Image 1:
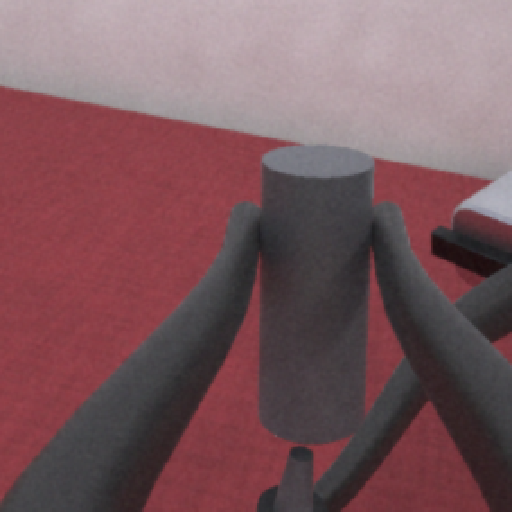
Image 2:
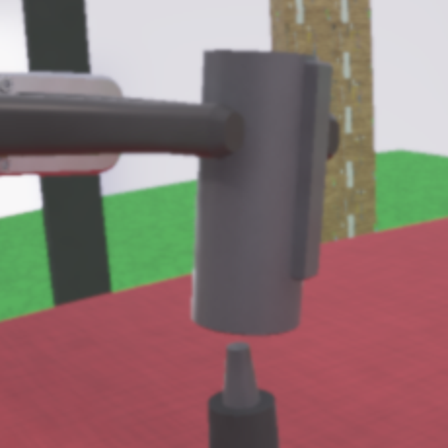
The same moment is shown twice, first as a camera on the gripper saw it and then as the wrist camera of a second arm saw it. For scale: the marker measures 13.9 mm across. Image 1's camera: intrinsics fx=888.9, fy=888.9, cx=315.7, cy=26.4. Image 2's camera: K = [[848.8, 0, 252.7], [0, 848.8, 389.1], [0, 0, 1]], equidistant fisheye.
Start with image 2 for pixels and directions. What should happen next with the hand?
Swing the grasped pen cap's top 6° to the left and 4° toward the viewer, pivoting on its leading end. Move the grasped pen cap 2 mm to the left and 3 mm away from the viewer. Then slide it straight on.
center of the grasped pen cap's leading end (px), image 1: (311, 413)
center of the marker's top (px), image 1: (301, 453)
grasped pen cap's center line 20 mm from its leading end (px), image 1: (314, 304)
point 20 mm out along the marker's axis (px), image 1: (318, 347)
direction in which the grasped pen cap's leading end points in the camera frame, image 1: [-0.03, 0.99, 0.14]
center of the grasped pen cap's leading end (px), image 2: (246, 321)
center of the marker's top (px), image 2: (238, 346)
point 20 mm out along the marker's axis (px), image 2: (231, 236)
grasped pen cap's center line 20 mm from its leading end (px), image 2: (252, 205)
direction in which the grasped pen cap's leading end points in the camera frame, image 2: [-0.05, 0.94, 0.34]
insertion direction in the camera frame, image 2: [0.05, 0.92, 0.40]
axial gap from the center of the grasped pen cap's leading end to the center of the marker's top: 6 mm
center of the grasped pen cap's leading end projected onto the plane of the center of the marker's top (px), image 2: (247, 351)
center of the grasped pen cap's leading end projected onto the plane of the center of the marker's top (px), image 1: (306, 442)
